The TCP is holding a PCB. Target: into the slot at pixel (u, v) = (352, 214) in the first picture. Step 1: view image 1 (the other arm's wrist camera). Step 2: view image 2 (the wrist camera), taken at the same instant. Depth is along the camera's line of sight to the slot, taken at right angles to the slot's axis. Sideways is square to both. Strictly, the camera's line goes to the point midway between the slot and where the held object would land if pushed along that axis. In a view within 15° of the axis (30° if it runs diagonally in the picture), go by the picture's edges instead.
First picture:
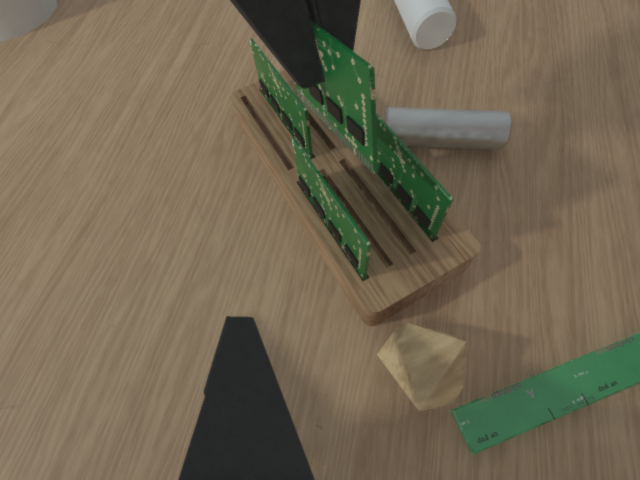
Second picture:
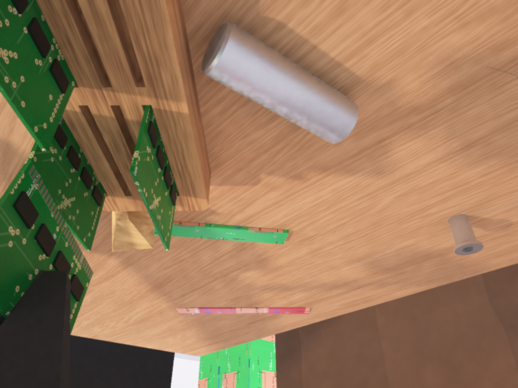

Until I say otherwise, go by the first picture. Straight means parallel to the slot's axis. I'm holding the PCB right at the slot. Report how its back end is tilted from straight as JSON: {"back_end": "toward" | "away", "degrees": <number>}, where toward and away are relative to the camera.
{"back_end": "away", "degrees": 9}

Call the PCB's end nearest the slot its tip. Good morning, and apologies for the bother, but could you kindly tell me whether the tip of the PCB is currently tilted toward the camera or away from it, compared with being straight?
Toward

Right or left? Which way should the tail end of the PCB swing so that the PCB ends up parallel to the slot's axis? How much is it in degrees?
6 deg right

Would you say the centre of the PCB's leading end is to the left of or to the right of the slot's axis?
left

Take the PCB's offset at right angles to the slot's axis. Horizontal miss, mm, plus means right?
-8.4 mm

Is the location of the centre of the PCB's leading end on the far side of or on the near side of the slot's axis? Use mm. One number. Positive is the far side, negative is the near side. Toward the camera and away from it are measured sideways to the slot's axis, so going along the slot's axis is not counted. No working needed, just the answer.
11.7

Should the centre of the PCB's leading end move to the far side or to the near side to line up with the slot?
near side
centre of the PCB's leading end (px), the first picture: (333, 129)
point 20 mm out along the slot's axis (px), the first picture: (353, 190)
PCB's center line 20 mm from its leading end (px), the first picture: (325, 81)
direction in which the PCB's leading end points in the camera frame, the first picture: [0.15, 0.58, 0.80]
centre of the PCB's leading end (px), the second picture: (65, 225)
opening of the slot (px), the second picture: (109, 157)
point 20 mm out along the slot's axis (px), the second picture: (98, 193)
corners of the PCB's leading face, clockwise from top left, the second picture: (27, 162), (33, 162), (92, 271), (88, 271)
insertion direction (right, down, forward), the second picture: [-0.01, -0.82, 0.57]
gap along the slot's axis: 43.5 mm
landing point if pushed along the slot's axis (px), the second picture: (95, 135)
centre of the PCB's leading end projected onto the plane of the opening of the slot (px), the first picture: (335, 193)
